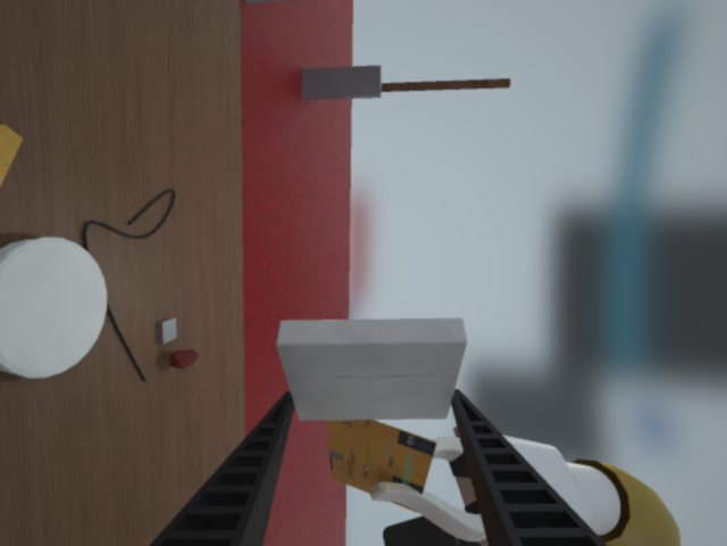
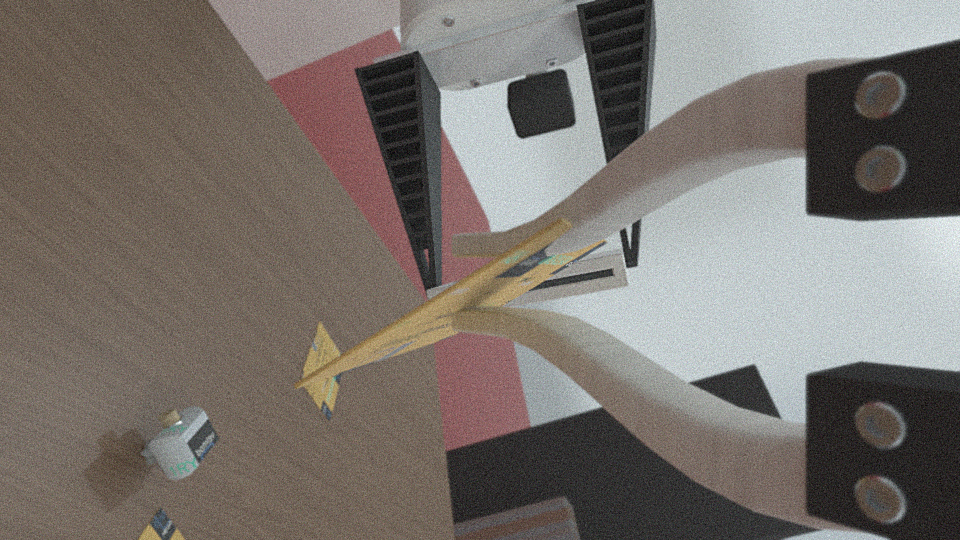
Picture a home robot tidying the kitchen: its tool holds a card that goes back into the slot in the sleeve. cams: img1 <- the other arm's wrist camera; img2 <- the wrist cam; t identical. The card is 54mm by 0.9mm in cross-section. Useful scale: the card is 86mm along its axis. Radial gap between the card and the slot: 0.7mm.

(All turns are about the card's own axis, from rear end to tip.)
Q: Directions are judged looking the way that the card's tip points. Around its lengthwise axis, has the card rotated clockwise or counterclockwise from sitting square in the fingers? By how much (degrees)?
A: Counterclockwise, 31.0°

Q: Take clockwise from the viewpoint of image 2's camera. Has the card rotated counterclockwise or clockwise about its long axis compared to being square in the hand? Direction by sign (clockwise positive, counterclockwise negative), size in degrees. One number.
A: -31.0

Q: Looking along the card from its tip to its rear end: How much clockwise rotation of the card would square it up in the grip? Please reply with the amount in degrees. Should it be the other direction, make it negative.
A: -31.0
